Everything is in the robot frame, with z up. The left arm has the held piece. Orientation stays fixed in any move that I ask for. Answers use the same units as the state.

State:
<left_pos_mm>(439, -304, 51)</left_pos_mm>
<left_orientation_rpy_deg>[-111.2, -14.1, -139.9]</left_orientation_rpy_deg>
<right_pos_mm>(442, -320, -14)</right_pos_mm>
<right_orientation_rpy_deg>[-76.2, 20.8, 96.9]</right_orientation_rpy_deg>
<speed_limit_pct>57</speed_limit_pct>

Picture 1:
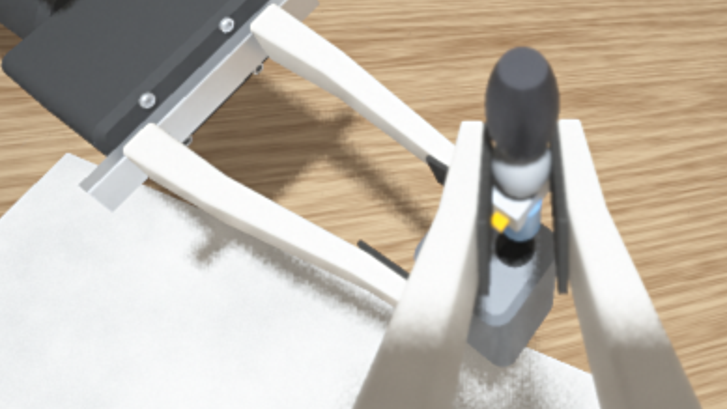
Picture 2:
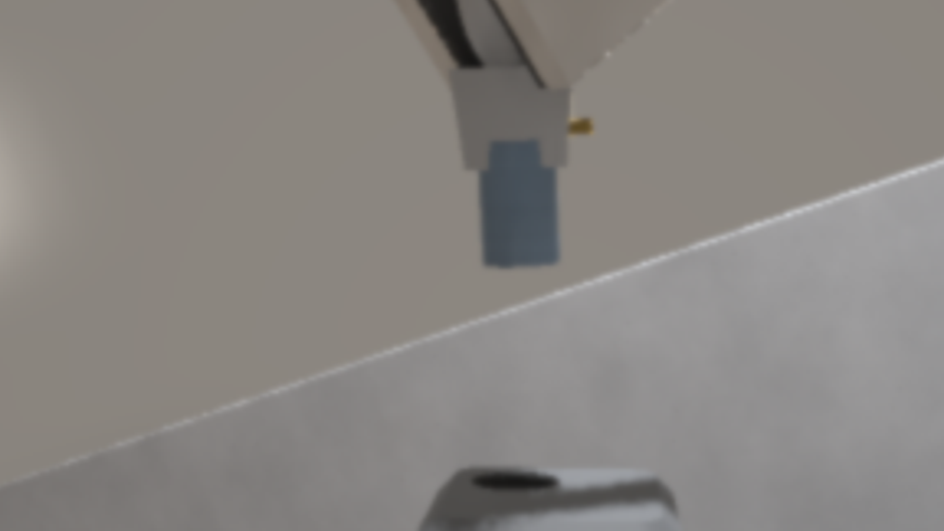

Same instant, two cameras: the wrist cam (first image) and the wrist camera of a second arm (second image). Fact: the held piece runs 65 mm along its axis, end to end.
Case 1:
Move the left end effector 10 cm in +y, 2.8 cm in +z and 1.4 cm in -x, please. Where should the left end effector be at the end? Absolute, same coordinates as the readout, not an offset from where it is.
(425, -204, 79)
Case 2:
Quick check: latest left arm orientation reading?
[-111.2, -14.1, -139.9]
